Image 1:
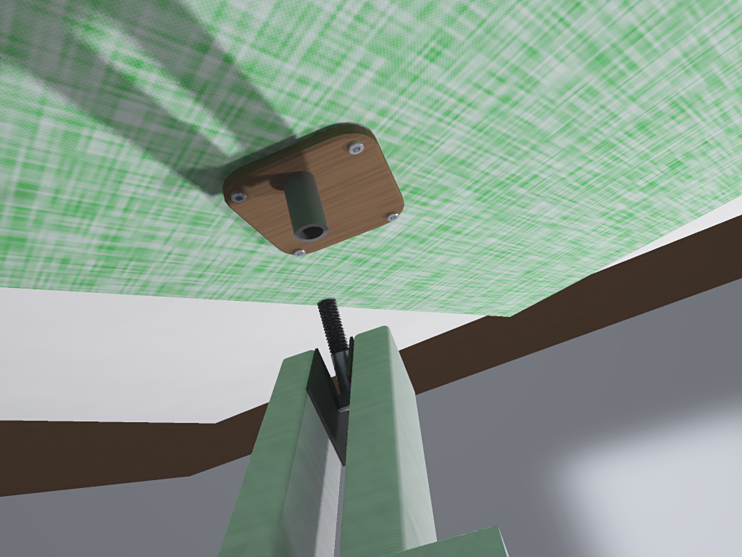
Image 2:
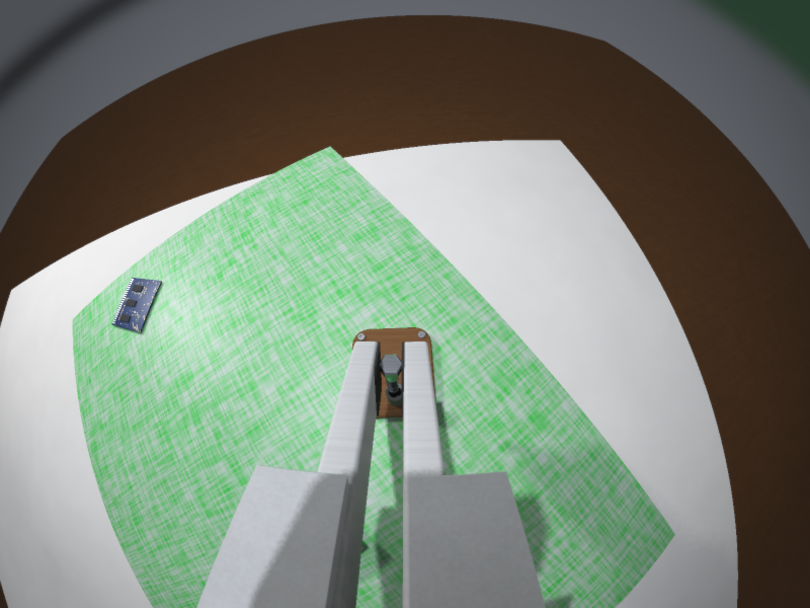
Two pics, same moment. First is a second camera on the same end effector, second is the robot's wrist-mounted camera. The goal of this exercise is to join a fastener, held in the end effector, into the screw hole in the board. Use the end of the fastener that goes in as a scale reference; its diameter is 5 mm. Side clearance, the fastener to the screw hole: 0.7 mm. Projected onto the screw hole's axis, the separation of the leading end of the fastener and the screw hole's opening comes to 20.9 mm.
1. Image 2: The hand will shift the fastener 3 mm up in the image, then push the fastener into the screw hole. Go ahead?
Not yet. Swing the fastener's tail end 6.3 degrees down in the image, pivoting on its tip. Then make that move, and guide it straight in.
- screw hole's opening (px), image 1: (311,233)
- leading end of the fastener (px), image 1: (326,301)
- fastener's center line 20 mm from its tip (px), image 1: (348,381)
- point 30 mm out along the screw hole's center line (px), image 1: (337,338)
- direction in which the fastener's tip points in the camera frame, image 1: [-0.28, -0.92, 0.29]
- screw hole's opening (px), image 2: (394,391)
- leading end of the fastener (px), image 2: (393,387)
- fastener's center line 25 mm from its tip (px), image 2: (390,365)
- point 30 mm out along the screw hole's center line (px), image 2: (392,376)
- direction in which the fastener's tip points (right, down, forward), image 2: [0.00, 0.55, 0.83]
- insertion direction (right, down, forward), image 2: [0.00, 0.46, 0.89]
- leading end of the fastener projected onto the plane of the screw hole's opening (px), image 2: (394,396)
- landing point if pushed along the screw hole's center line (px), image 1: (308,228)
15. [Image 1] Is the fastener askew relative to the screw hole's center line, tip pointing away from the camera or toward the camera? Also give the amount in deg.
toward, 6.2 degrees
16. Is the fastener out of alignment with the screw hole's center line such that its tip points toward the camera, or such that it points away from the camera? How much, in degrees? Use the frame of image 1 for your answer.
toward, 6.2 degrees
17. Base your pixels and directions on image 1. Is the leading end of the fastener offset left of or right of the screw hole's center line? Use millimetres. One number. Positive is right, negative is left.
0
